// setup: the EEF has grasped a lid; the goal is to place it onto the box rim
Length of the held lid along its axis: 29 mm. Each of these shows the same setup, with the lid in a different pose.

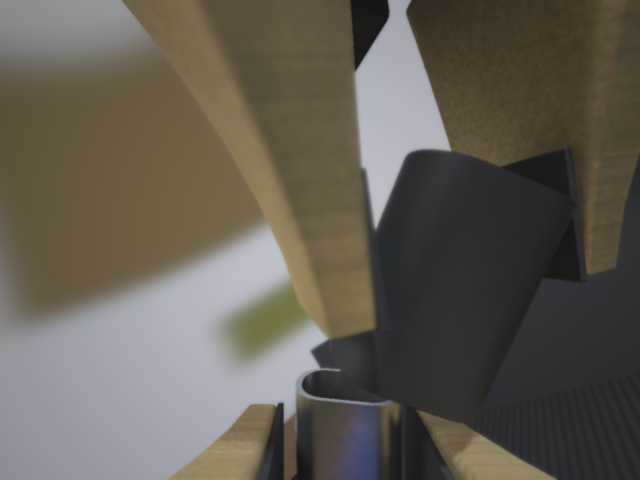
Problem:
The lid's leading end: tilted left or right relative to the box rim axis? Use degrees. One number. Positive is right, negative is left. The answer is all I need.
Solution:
-22
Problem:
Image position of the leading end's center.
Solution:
(398, 376)
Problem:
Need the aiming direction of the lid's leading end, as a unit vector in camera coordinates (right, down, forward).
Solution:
[-0.36, 0.93, 0.09]
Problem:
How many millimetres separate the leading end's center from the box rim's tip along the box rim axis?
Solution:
4 mm

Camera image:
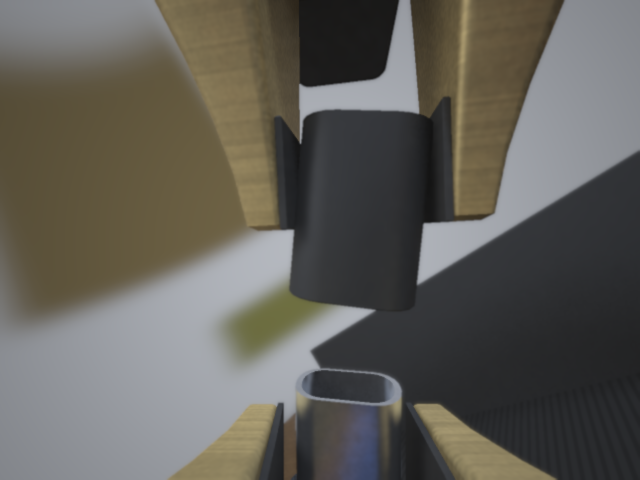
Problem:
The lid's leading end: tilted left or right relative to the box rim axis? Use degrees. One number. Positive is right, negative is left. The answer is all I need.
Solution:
-5
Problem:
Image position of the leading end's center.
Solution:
(350, 296)
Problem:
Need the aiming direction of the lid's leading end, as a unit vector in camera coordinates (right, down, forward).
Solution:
[-0.09, 0.99, 0.06]
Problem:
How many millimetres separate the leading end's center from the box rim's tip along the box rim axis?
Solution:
13 mm

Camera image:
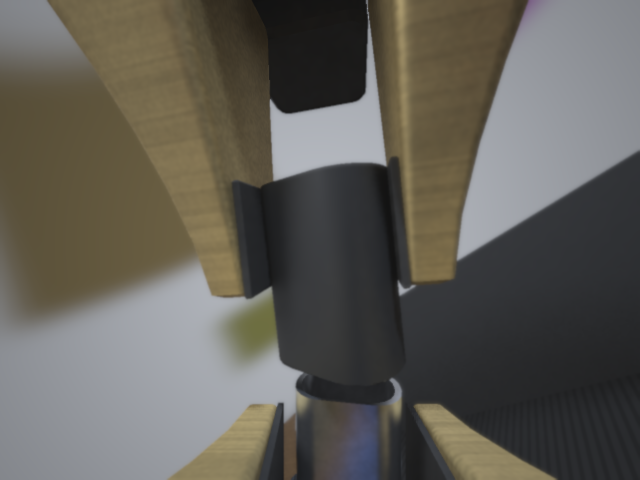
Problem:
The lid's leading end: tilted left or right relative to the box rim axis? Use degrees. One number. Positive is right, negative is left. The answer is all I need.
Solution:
6
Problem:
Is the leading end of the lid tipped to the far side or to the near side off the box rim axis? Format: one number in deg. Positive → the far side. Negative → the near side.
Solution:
0
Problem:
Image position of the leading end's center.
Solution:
(338, 356)
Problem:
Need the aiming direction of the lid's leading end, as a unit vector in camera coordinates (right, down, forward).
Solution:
[0.11, 0.99, 0.03]
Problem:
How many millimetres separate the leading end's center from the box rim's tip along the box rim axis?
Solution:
4 mm

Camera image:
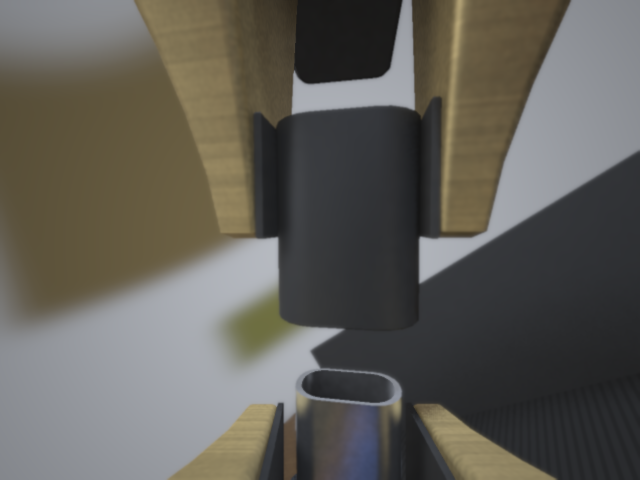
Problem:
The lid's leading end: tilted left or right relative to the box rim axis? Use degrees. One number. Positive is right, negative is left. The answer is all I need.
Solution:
0
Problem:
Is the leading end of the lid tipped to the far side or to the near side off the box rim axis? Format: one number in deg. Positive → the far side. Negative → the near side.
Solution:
0
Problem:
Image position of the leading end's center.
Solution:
(347, 313)
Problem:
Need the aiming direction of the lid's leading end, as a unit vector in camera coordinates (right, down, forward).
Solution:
[0.01, 1.00, 0.05]
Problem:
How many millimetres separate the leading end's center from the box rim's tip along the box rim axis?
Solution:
11 mm

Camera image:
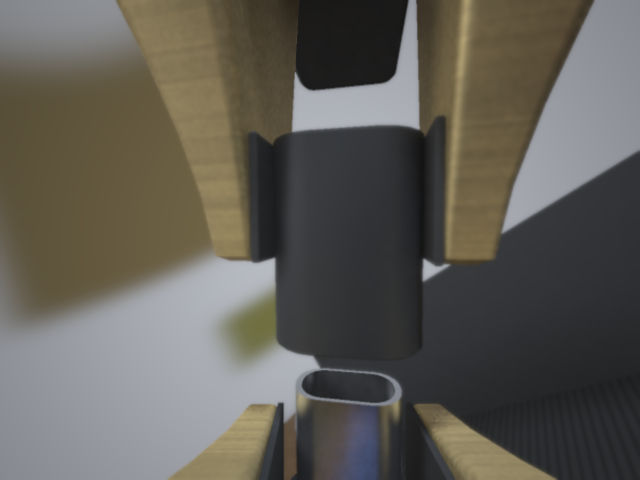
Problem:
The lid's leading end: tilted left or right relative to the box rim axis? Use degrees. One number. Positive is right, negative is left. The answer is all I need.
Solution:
0
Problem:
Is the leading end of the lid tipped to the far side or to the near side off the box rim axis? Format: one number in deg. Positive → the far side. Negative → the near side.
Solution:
0
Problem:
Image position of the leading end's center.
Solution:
(347, 337)
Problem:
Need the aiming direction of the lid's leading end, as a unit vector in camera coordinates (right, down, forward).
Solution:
[0.01, 1.00, 0.05]
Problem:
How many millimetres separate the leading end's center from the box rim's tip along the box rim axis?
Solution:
8 mm

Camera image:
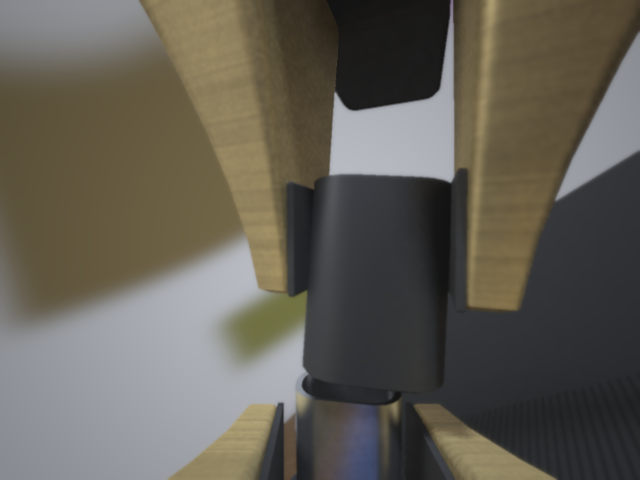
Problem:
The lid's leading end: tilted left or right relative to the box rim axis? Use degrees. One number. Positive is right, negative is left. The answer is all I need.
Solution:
-3
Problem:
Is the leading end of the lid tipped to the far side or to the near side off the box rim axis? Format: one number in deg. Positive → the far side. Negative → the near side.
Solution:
-5
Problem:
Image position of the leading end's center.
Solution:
(369, 368)
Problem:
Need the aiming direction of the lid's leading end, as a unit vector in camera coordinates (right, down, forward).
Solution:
[-0.07, 1.00, -0.04]
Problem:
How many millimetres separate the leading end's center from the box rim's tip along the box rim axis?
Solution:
3 mm

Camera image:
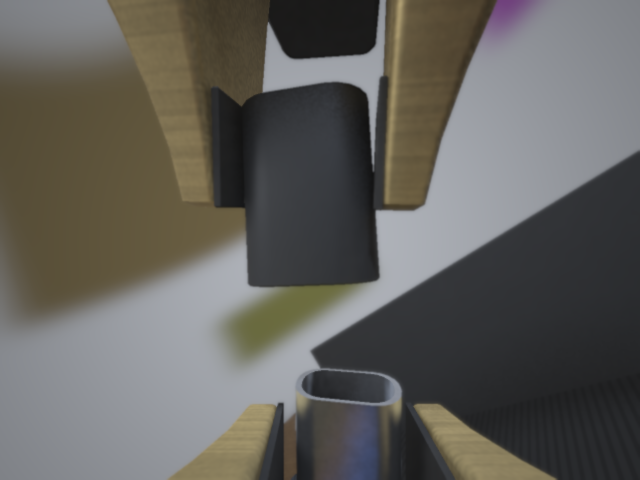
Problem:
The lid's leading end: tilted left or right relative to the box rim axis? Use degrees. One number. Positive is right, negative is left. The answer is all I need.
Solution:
3
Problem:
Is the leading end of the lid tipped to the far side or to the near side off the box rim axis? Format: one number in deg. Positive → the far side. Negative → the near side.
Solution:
-6
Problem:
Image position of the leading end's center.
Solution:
(313, 281)
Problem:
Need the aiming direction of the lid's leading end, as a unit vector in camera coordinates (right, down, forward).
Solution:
[0.05, 1.00, -0.06]
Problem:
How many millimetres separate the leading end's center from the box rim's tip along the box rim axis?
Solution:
16 mm

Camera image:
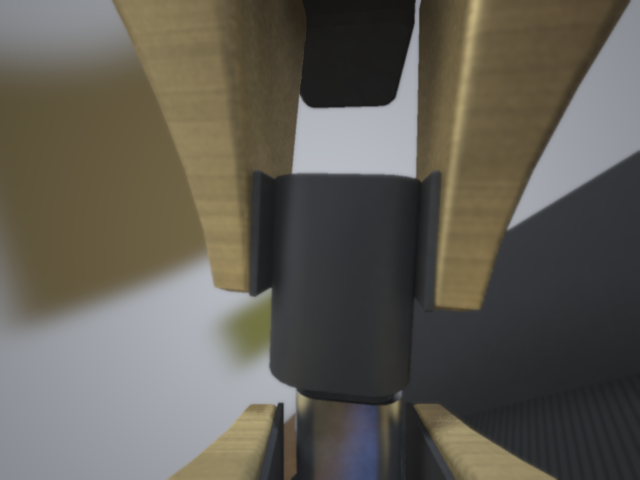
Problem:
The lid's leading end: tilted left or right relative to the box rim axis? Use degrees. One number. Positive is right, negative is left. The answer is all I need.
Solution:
-3
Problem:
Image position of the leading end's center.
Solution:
(338, 368)
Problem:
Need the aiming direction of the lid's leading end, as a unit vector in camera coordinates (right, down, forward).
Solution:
[-0.04, 1.00, 0.05]
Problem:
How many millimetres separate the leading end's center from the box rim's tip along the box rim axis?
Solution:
3 mm
